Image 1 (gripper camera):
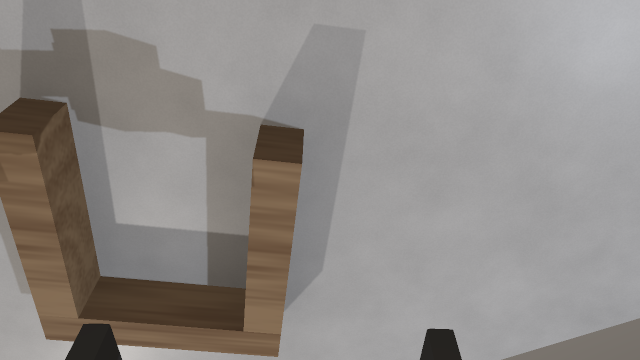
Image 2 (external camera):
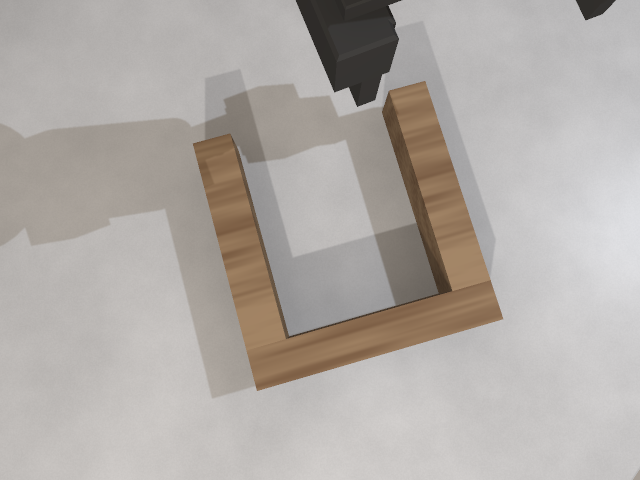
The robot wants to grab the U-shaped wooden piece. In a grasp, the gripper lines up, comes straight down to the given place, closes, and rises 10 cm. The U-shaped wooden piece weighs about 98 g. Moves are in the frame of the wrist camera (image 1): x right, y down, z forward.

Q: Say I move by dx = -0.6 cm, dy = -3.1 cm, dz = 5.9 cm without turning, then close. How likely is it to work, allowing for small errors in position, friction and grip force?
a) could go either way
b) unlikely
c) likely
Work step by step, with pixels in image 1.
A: Open fingertips: (169, 214) and (371, 218)
Their height above the table: 3.3 cm
Way in: clear.
Between the pads: nothing. They close 0.5 cm short of it.
Answer: b
